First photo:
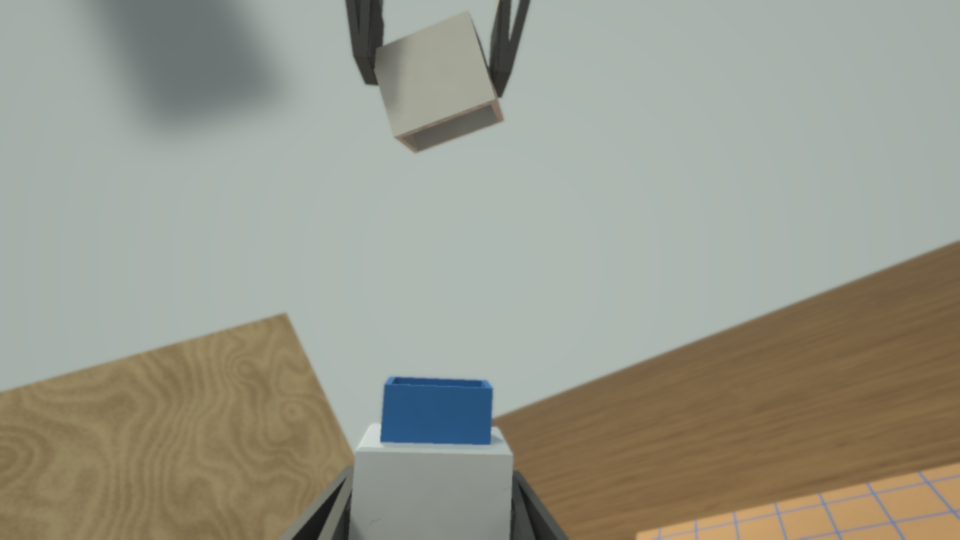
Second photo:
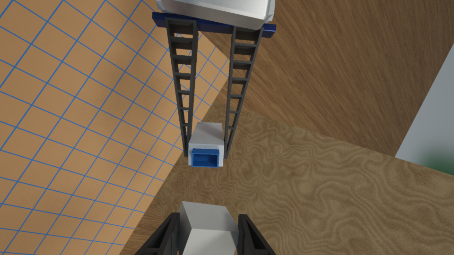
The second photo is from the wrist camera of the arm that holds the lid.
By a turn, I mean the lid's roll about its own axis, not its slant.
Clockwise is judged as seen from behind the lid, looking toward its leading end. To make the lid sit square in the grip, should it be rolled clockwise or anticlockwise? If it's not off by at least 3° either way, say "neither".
Anticlockwise
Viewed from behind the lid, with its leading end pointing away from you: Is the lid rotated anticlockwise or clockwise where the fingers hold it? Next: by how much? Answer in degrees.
17° clockwise
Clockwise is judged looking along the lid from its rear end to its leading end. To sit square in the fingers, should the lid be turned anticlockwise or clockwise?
Anticlockwise
